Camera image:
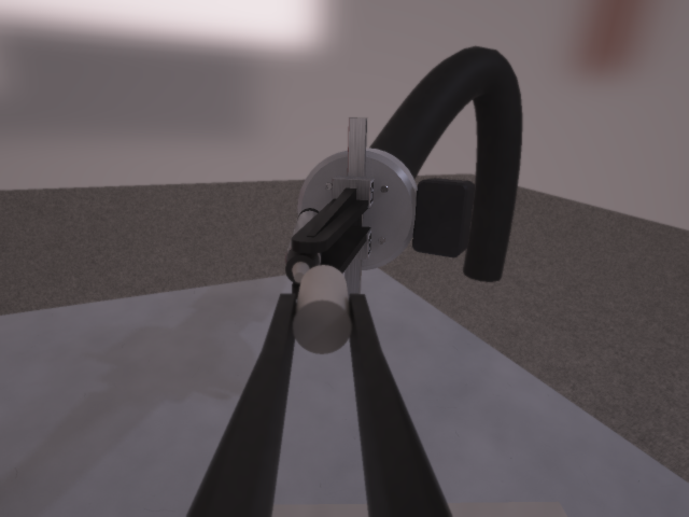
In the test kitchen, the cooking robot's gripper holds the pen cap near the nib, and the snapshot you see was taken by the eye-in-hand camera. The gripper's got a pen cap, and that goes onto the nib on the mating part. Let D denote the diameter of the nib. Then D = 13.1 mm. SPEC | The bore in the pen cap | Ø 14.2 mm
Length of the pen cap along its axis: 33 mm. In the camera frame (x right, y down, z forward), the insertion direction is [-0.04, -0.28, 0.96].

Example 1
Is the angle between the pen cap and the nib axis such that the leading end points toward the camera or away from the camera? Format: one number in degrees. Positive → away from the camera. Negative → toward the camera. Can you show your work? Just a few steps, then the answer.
Leading end at (323, 287)
30 mm back along its center line: (322, 322)
If it were straight, that would be at (322, 323)
The difference has a component of 0.7 px toward the camera
At about 3.25 px/mm, that's 0.7 / 3.25 = 0.2 mm
Its tail end leans asin(0.2 / 30) = 0° that way
So: 0
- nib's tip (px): (299, 277)
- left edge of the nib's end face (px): (294, 277)
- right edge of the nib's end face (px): (304, 278)
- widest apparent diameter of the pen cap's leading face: 46 px
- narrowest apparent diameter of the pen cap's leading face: 43 px
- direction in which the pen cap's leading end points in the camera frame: [-0.03, -0.27, 0.96]
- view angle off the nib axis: 19 degrees
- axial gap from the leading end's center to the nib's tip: 4.9 mm
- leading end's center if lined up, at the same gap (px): (298, 282)
